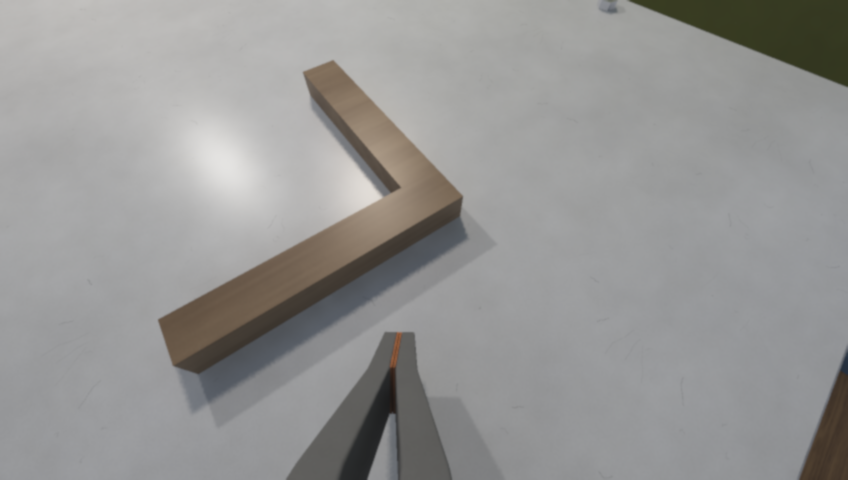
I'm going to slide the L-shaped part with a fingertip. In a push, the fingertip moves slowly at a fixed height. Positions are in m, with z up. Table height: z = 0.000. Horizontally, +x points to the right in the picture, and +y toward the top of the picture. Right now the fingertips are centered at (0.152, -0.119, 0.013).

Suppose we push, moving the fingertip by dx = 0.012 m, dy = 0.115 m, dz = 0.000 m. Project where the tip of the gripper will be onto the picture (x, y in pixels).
(428, 142)

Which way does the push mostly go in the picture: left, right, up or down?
up

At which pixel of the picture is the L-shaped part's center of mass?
(348, 192)

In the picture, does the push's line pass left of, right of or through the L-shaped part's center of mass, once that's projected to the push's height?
Right of it

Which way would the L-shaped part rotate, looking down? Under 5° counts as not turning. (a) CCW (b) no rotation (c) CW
a

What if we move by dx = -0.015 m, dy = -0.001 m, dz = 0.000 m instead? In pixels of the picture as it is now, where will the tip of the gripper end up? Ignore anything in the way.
(362, 353)

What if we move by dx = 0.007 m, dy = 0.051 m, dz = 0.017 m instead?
(417, 220)

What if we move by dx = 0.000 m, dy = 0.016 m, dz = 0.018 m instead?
(397, 297)
